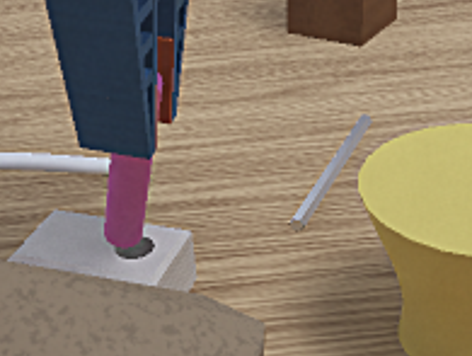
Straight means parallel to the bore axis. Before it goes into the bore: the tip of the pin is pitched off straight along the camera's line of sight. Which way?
Away from the lens

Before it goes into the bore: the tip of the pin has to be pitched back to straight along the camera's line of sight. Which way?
Toward the lens

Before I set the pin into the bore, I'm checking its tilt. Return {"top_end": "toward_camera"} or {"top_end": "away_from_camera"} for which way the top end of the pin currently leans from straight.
{"top_end": "toward_camera"}

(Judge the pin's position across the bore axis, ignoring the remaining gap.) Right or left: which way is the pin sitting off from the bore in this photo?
left

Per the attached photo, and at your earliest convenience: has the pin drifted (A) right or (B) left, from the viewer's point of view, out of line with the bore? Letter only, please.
B

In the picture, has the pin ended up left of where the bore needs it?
Yes

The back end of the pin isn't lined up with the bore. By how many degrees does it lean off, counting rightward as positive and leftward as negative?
+10.3°

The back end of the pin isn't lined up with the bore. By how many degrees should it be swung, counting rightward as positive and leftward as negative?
-10.3°

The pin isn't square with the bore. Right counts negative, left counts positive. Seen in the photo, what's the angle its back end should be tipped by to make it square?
10.3°

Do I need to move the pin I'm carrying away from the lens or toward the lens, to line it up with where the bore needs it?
I need to move it toward the lens.
